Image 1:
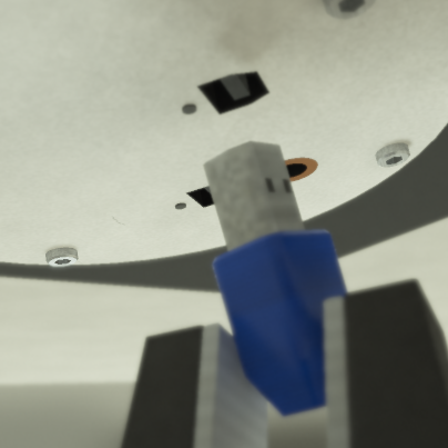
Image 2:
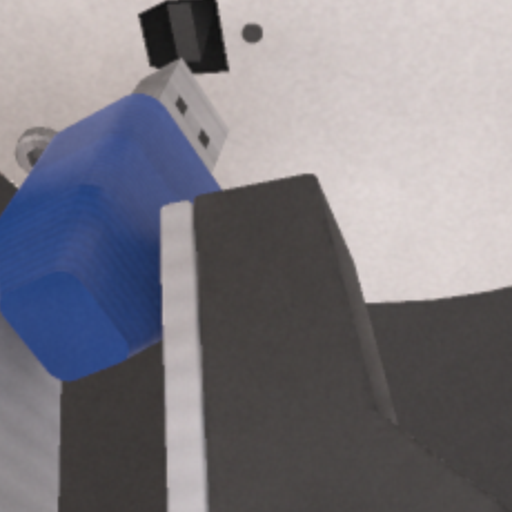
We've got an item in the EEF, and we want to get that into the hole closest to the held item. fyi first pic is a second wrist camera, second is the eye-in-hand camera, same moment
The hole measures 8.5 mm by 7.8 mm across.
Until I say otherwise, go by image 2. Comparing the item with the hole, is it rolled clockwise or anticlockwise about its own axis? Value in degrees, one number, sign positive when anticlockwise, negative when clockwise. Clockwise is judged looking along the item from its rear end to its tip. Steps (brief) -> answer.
Across its tip, its midline runs from (148, 74) to (196, 145)
Matched to the hole, that would run from (166, 69) to (179, 149)
So it's rolled about 25° anticlockwise
Answer: 25
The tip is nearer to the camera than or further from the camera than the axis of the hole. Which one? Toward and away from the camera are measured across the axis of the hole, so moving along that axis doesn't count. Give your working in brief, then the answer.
Image 2: tip at (172, 110), hole at (183, 37)
Image 1: tip at (244, 153), hole at (235, 91)
Let g be the gap along the axis, d the offset away from image 2's camera, and s the offset to the right in image 2
s ≈ 1.0 mm
In image 2 it looks 6.5 mm out along the axis: 0.55 g + 0.84 d - 0.01 s = 6.5
In image 1 it looks 7.4 mm out along the axis: 0.86 g - 0.49 d - 0.1 s = 7.4
Solving: g = 9.6 mm, d = 1.5 mm
Answer: Further
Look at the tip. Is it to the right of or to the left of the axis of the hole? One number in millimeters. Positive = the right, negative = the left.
1.0
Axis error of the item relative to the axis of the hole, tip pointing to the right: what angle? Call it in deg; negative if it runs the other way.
5
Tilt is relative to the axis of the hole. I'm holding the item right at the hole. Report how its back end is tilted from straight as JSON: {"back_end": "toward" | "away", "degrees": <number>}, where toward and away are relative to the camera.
{"back_end": "toward", "degrees": 7}
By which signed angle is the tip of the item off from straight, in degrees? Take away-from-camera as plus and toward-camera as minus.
+7°
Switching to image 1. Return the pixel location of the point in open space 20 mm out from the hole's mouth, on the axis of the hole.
(267, 234)
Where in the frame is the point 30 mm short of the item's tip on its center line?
(312, 383)
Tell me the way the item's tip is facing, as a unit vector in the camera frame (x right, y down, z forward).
[-0.28, -0.96, 0.07]
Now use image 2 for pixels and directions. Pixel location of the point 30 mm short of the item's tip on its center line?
(75, 304)
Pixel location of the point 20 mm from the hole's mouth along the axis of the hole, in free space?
(145, 165)
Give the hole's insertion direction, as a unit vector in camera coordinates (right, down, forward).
[0.21, -0.65, 0.73]
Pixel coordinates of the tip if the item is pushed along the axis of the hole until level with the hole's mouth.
(189, 53)
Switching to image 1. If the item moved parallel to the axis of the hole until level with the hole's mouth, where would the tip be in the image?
(229, 86)
